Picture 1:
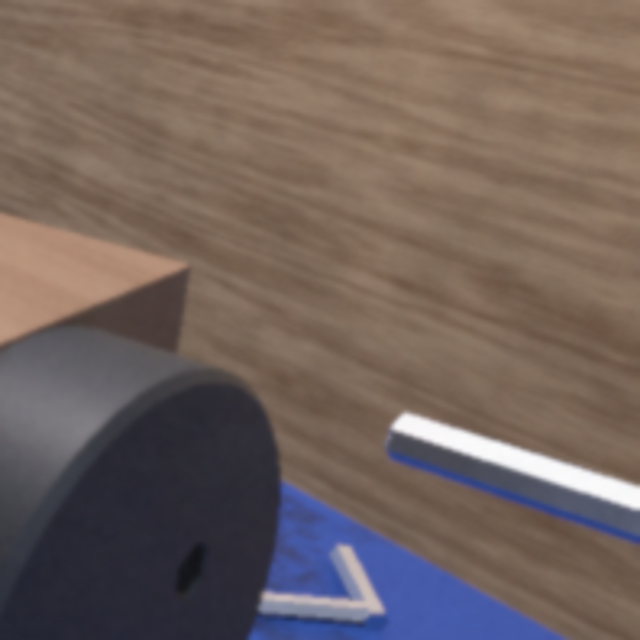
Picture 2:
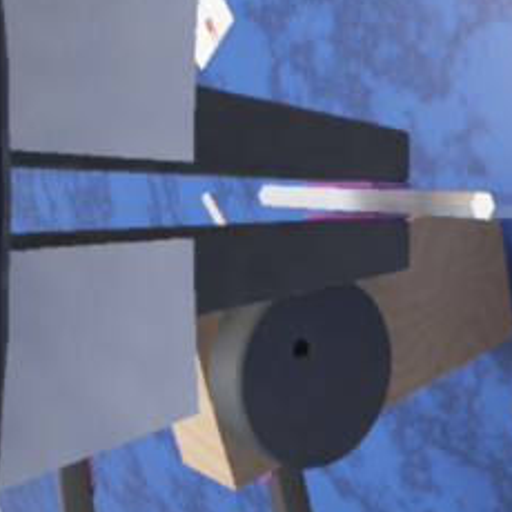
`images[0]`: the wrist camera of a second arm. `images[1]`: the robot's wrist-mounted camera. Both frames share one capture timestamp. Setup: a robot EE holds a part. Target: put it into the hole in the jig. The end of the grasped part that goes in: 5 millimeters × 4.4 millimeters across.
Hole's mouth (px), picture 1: [192, 571]
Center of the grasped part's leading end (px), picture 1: [395, 436]
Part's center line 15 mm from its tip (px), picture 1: [548, 487]
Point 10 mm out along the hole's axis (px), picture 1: [299, 617]
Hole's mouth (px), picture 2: [302, 348]
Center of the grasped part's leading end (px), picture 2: [267, 195]
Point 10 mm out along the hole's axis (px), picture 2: [327, 354]
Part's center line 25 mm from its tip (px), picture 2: [333, 198]
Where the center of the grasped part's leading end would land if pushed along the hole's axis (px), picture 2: [266, 195]
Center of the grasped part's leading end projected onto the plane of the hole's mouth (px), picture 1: [393, 435]

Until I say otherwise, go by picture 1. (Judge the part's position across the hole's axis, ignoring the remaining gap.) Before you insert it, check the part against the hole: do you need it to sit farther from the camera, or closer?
Closer

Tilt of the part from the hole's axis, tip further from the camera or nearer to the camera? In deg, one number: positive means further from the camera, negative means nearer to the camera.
1
